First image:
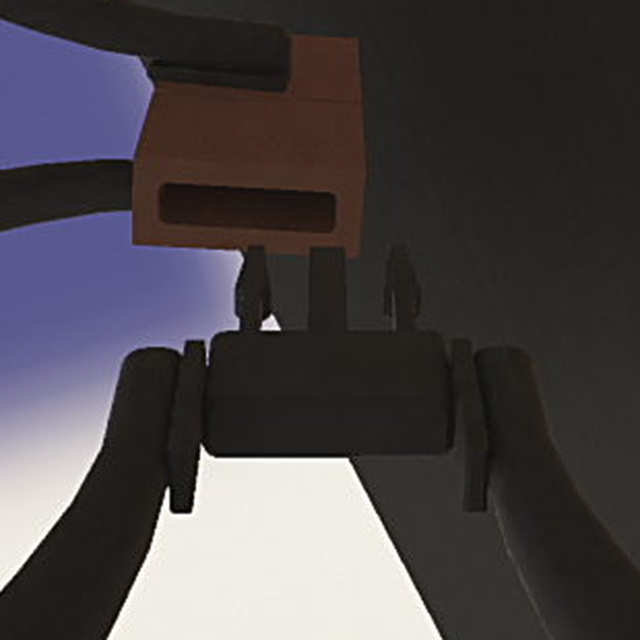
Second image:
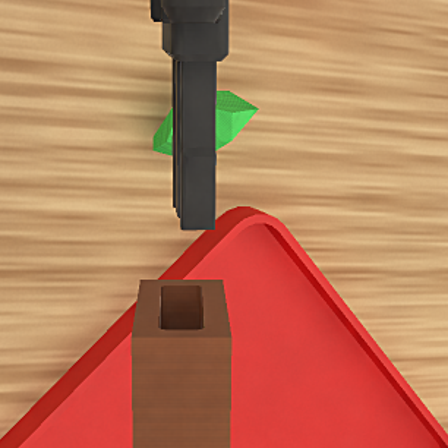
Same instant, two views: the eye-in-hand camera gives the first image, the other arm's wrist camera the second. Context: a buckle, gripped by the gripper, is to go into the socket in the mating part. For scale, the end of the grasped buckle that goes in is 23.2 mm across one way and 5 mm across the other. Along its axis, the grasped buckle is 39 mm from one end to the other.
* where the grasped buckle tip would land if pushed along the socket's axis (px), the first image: [327, 224]
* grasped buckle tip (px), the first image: [327, 261]
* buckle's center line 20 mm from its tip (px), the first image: [327, 339]
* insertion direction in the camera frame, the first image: [0.00, -0.39, 0.92]
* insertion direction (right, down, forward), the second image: [0.00, 0.96, 0.27]
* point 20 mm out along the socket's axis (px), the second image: [181, 169]
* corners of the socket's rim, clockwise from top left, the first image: [158, 182], [338, 192], [335, 234], [157, 223]
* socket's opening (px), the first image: [247, 208]
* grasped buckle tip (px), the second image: [192, 216]
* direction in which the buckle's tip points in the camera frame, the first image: [0.00, -0.39, 0.92]
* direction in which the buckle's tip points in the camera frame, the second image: [0.00, 0.96, 0.27]
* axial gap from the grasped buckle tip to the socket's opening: 1.11 cm

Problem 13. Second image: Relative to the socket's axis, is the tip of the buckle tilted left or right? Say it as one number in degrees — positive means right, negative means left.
0
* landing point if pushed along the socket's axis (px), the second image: [192, 287]

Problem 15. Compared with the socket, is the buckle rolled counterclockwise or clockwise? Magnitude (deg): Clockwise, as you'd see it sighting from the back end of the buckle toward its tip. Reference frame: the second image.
4° counterclockwise

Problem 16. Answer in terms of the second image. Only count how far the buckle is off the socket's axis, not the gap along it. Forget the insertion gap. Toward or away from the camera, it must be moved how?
Toward the camera
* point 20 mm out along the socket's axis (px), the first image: [239, 277]
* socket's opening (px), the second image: [181, 305]
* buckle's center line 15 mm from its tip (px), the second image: [192, 118]

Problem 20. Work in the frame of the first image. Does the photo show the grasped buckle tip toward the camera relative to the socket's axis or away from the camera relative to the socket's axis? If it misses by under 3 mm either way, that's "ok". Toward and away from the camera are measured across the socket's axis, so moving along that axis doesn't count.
ok

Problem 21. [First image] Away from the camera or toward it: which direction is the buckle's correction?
Toward the camera.
